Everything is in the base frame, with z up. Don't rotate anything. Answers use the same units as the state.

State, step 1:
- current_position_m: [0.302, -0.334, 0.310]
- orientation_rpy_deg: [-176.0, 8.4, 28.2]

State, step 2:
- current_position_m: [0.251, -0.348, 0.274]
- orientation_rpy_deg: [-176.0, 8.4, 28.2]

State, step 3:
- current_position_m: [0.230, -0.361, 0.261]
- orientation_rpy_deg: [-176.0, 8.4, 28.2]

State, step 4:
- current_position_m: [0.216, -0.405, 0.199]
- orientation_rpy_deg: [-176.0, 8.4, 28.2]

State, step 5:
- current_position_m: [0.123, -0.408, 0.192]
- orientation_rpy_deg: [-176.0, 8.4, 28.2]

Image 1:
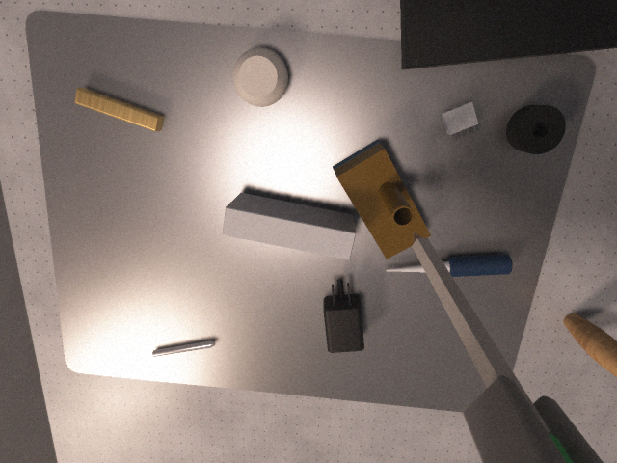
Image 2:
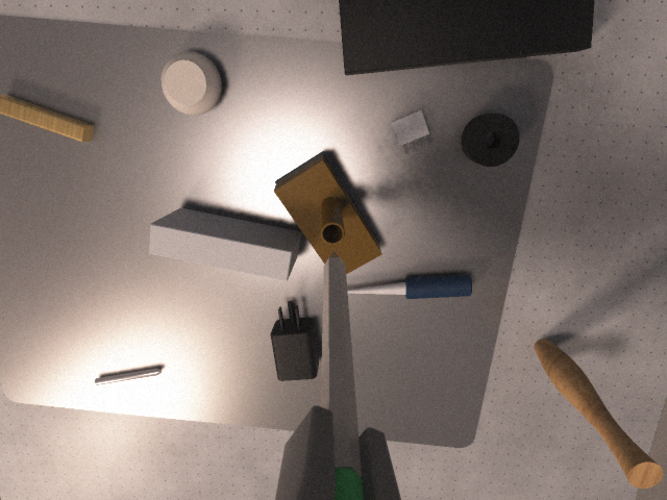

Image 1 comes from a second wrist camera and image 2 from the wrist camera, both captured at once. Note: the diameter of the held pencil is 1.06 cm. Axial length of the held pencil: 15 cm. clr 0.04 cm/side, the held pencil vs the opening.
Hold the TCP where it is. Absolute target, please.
[0.123, -0.408, 0.192]
